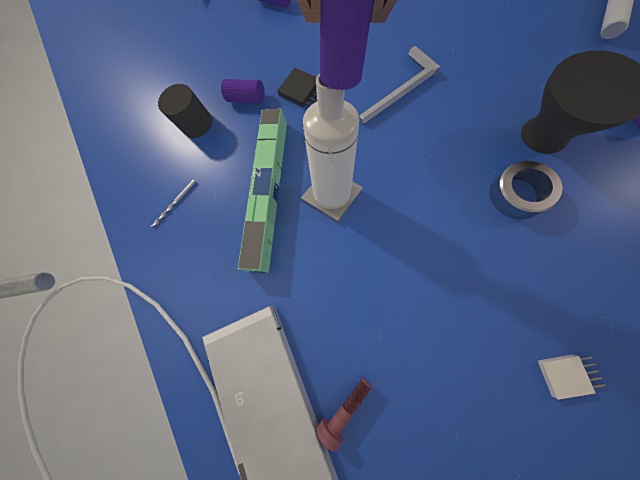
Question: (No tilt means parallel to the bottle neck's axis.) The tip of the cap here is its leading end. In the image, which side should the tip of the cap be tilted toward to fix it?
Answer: Right
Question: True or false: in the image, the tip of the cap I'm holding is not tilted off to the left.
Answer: False
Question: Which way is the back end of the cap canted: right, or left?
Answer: It's canted right.
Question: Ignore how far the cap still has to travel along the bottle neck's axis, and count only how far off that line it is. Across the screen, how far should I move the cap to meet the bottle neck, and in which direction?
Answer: 4.3 mm to the left
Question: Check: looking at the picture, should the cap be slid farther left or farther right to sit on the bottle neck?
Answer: Farther left
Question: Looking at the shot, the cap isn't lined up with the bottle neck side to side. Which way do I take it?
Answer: Left
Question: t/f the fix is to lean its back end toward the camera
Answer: true
